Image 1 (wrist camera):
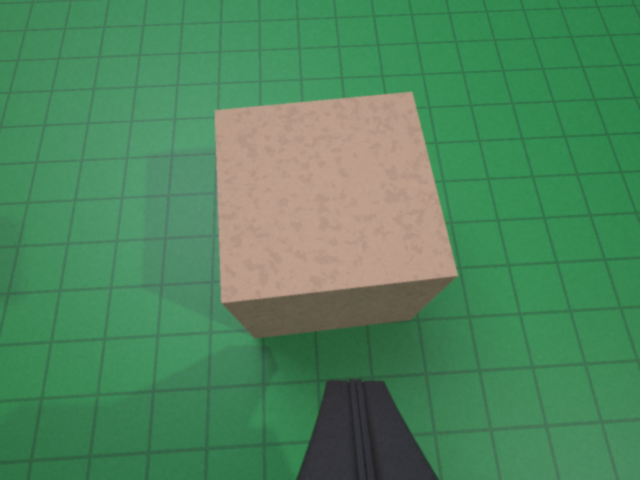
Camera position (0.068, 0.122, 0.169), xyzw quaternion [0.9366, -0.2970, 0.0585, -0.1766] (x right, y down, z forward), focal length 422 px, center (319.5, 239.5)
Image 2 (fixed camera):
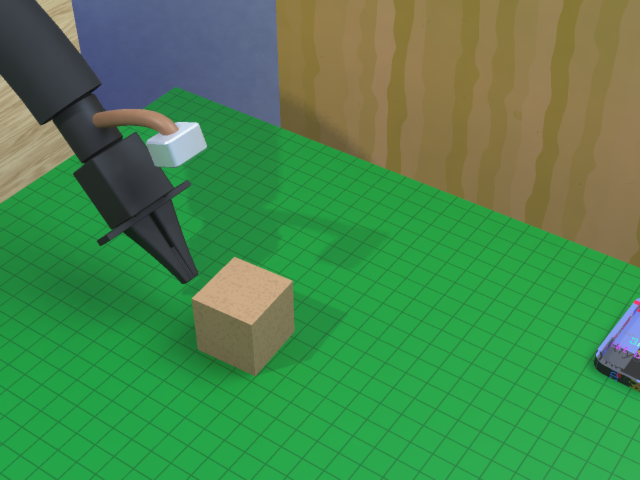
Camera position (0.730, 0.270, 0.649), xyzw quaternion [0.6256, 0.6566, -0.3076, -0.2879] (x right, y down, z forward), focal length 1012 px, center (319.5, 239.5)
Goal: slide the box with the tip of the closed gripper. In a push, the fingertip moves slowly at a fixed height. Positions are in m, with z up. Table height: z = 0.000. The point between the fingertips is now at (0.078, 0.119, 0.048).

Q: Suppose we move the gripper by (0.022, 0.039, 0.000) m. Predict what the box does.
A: It slides along with almost no turn.

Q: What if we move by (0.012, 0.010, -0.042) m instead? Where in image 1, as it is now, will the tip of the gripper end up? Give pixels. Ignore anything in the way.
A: (354, 351)

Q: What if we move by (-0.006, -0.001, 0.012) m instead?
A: (342, 409)

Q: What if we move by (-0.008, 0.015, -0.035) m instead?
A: (303, 369)
